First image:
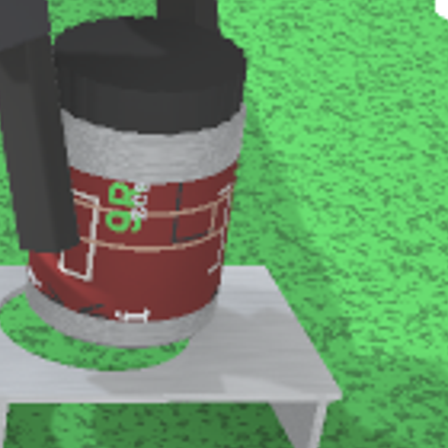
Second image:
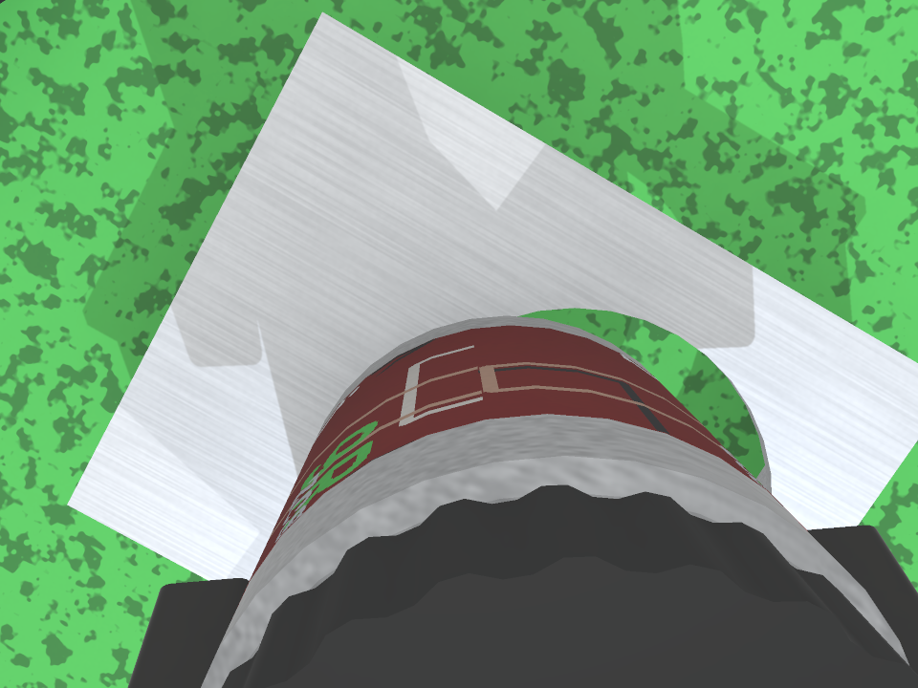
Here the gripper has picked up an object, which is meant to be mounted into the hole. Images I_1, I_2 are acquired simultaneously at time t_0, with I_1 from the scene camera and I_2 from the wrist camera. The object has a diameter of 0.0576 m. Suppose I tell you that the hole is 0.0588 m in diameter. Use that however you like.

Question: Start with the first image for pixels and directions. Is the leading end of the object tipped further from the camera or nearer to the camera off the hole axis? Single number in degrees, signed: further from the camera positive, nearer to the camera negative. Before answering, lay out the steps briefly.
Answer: If it were straight, the object would be seen about 63° from end-on
It's seen about 61° from end-on
Its tail end leans 63 - 61 = 2° nearer to the camera, so its leading end points further from the camera
So: +2

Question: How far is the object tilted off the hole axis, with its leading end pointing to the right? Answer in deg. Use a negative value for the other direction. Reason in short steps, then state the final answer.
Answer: Leading end at [119, 303]
50 mm back along its center line: [138, 149]
If it were straight, that would be at [143, 147]
The difference has a component of 4.9 px to the left
At about 3.49 px/mm, that's 4.9 / 3.49 = 1.4 mm
Its tail end leans asin(1.4 / 50) = 2° that way, so its leading end points to the right
So: +2

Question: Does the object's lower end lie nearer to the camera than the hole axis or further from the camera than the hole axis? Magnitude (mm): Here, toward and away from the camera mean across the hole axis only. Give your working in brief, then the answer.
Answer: The first image: leading end at [119, 303], hole at [93, 322]
The second image: leading end at [504, 511], hole at [570, 505]
Let g be the gap along the axis, d the offset away from the first image's camera, and s the offset to the right in the first image
s ≈ 7.1 mm
In the first image it looks 6.5 mm out along the axis: 0.89 g + 0.46 d = 6.5
In the second image it looks -9.4 mm across the axis (right is positive): -0.87 d - 0.49 s = -9.4
Solving: g = 3.8 mm, d = 6.8 mm
So: further, 6.8 mm
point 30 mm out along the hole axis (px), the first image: [106, 230]
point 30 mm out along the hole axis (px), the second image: [594, 597]
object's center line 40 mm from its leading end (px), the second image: [528, 654]
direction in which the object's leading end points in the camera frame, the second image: [-0.02, -0.19, 0.98]
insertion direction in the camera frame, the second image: [0.03, -0.19, 0.98]
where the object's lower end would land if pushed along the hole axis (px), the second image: [503, 502]
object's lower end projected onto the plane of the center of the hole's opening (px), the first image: [118, 315]

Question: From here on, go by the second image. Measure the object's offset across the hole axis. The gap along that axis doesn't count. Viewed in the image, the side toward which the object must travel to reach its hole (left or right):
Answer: Right

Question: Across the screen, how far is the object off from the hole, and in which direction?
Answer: 9.7 mm to the left
